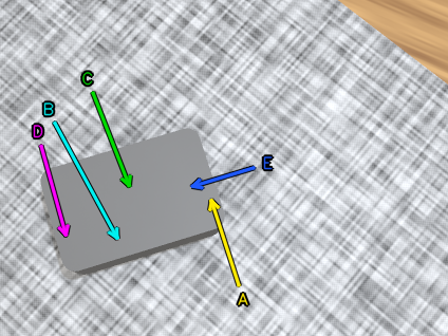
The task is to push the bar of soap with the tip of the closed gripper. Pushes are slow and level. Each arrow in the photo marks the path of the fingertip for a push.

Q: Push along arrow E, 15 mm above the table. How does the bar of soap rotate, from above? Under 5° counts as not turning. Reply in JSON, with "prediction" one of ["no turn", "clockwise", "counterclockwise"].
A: {"prediction": "no turn"}
